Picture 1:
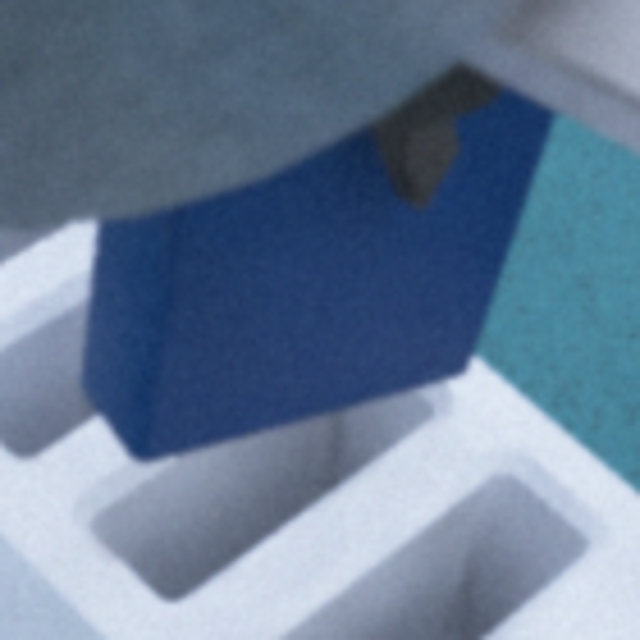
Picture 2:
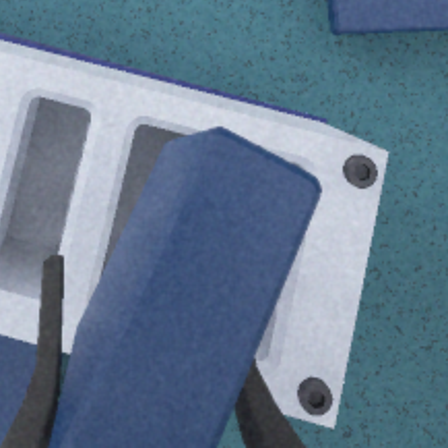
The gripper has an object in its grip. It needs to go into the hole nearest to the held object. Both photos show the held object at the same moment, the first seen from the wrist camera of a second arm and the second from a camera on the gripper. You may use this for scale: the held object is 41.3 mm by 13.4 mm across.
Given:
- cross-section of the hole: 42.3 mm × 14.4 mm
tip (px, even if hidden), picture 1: (280, 382)
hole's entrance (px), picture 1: (270, 454)
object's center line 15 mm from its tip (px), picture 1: (307, 264)
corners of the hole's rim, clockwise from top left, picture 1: (81, 512), (358, 326), (445, 401), (170, 600)
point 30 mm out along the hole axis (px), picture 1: (298, 262)
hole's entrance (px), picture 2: (146, 228)
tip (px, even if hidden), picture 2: (152, 250)
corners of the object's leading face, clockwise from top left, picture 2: (169, 144), (221, 172), (133, 365), (79, 332)
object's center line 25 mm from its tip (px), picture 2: (159, 270)
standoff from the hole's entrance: 13.0 mm
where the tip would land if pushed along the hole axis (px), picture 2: (147, 230)
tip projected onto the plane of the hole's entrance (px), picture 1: (269, 458)
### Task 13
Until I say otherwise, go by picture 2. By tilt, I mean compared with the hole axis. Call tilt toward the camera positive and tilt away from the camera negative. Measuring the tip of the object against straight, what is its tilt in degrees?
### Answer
-10.6°
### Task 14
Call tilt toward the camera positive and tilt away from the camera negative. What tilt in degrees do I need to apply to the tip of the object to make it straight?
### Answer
+10.6°
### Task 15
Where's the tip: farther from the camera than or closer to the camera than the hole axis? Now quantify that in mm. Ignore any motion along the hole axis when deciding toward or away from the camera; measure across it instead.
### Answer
0.5 mm farther
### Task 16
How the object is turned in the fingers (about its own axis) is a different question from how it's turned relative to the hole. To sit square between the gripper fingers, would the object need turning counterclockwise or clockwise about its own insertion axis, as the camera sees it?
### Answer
Counterclockwise
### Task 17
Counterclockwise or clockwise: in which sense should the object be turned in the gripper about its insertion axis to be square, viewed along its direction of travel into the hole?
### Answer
Counterclockwise
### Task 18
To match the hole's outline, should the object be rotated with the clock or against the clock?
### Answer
against
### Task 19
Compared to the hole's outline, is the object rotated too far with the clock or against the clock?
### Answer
with
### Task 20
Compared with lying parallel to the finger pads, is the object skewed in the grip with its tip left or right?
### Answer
right
